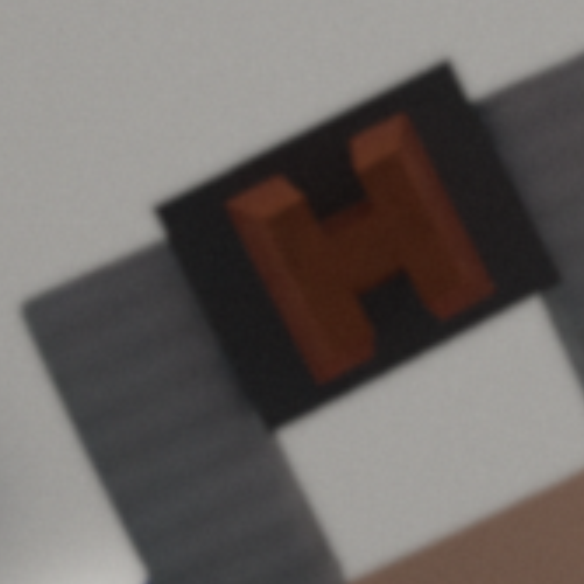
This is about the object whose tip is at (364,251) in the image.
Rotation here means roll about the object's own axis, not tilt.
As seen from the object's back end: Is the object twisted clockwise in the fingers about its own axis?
yes
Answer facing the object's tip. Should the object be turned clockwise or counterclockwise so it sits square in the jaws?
clockwise
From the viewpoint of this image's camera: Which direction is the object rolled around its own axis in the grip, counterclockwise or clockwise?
counterclockwise
